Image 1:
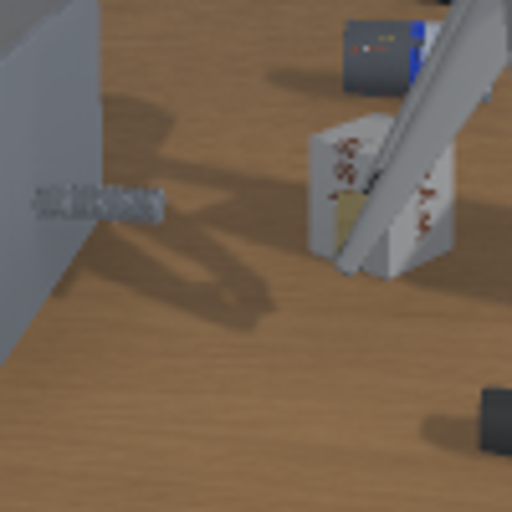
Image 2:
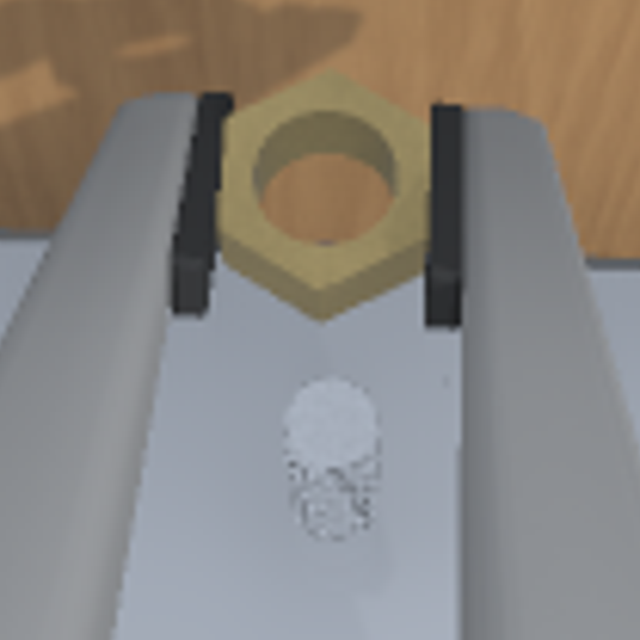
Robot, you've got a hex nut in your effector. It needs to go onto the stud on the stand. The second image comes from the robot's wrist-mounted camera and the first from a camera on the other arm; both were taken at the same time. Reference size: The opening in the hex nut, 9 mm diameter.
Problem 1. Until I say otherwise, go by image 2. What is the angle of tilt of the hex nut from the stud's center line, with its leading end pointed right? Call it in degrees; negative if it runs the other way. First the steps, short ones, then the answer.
Leading end at (327, 216)
10 mm back along its center line: (324, 156)
If it were straight, that would be at (324, 156)
The difference has a component of 0.0 px right
At about 16.64 px/mm, that's 0.0 / 16.64 = 0.0 mm
Its tail end leans asin(0.0 / 10) = 0° that way
Final answer: 0

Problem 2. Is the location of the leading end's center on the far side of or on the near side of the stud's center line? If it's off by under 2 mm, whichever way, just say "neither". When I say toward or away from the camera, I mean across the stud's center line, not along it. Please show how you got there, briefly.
Image 2: leading end at (327, 216), stud at (330, 421)
Image 1: leading end at (337, 225), stud at (161, 205)
Let g be the gap along the axis, d the offset away from image 2's camera, and s the offset to the right in image 2
s ≈ 0.5 mm
In image 2 it looks 13.1 mm out along the axis: 0.27 g + 0.96 d - 0.01 s = 13.1
In image 1 it looks 38.9 mm out along the axis: 0.98 g + 0.09 d - 0.18 s = 38.9
Solving: g = 39.6 mm, d = 2.5 mm
Final answer: far side

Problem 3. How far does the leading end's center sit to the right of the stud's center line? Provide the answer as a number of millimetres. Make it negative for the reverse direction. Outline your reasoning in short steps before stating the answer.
Leading end at (327, 216), stud at (330, 421)
Gap along the axis ≈ 39.5 mm
Pushed straight on, it lands at (334, 390)
Its miss has a component of 5.7 px right
Scale that way ≈ 12.13 px/mm
Offset = 5.7 / 12.13 = 0.5 mm
Final answer: 0.5
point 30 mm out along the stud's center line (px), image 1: (294, 211)
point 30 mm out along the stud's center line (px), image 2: (324, 303)
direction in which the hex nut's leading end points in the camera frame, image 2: [0.01, 0.40, 0.92]
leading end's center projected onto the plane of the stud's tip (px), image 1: (161, 217)
